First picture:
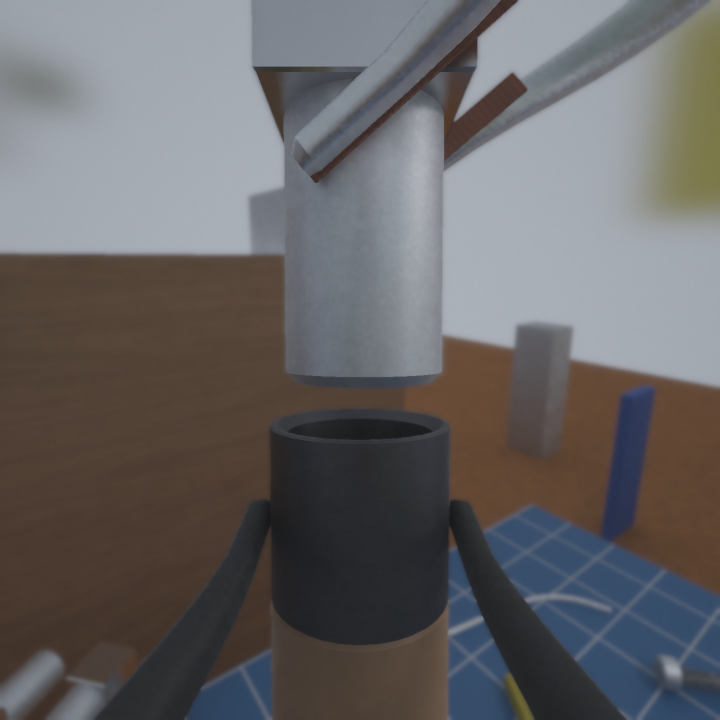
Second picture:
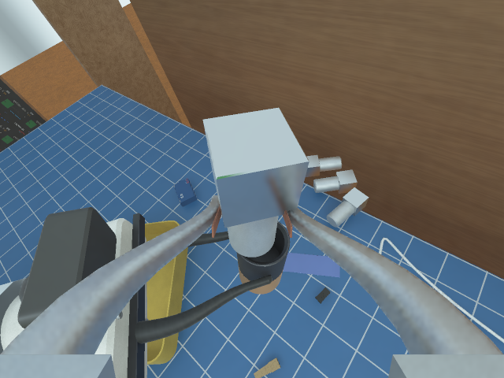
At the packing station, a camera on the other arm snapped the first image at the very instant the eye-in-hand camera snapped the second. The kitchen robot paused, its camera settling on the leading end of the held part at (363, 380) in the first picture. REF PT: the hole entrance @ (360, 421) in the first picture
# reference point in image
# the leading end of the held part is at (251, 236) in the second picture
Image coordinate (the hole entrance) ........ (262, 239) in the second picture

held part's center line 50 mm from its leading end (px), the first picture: (363, 102)
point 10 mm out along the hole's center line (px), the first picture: (360, 372)
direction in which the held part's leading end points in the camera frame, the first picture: [0.00, 1.00, 0.04]
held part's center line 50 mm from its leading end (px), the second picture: (251, 186)
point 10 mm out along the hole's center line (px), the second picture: (263, 232)
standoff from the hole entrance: 0.89 cm
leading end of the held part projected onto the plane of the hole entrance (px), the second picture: (251, 243)
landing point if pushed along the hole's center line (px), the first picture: (363, 428)

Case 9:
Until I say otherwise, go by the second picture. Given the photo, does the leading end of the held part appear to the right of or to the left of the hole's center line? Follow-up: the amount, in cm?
left, 0.69 cm

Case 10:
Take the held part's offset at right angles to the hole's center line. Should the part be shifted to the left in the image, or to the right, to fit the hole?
It should be shifted to the right.

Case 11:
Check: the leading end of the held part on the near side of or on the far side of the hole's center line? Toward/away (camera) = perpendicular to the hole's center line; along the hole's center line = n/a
near side
